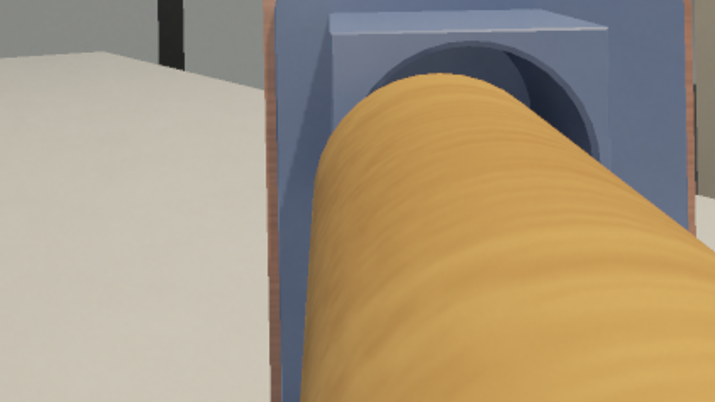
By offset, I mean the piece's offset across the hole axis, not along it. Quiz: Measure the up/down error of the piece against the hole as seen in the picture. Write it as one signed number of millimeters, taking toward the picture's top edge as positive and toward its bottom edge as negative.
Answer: -3.4 mm
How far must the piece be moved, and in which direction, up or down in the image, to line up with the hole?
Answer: 3.4 mm up
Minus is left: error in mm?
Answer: -6.0 mm
